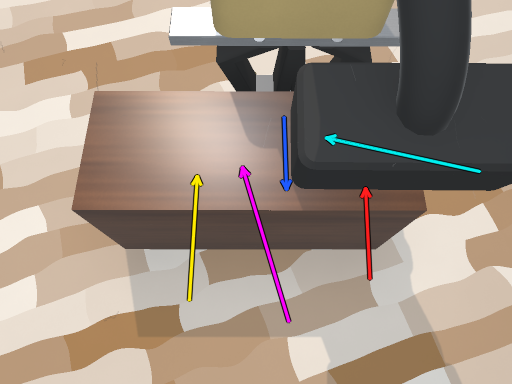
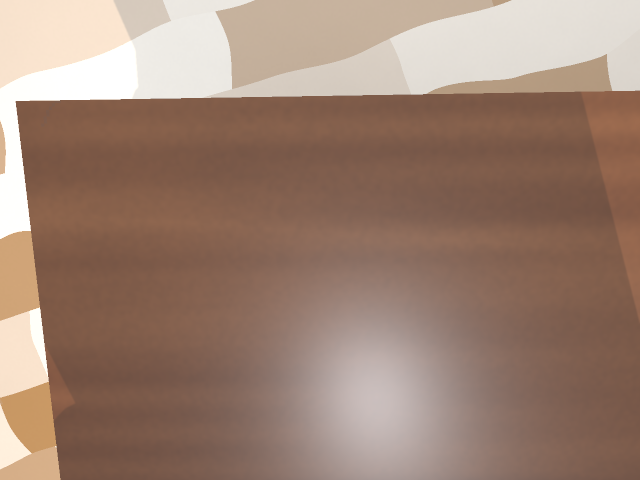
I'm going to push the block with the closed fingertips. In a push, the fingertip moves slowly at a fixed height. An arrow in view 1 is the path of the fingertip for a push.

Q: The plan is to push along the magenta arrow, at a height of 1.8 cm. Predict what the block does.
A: It slides along with almost no turn.

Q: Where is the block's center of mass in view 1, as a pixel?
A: [250, 178]
